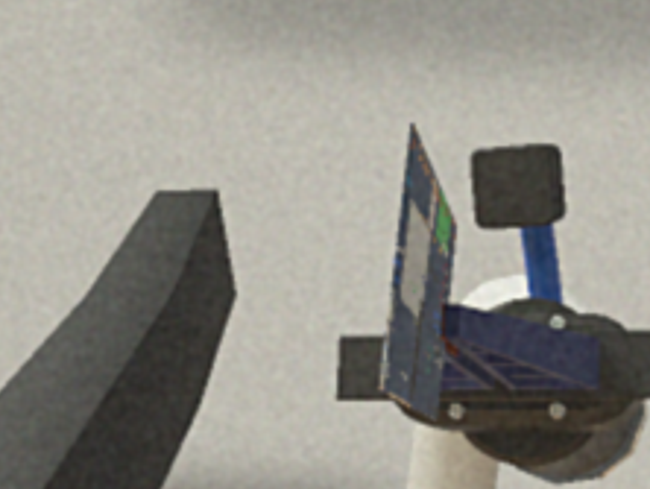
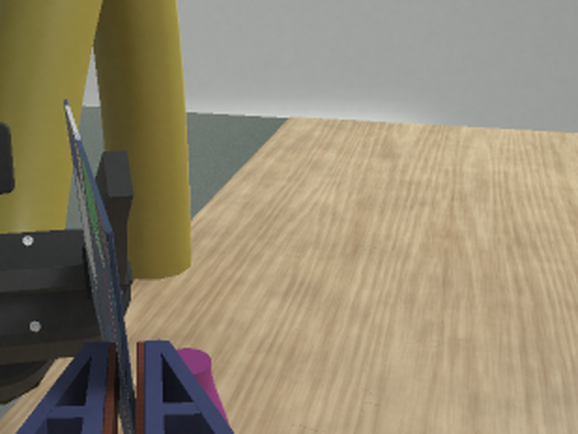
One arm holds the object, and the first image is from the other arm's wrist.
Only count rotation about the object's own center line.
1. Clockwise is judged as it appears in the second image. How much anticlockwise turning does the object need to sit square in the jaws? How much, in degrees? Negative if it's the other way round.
-4.7
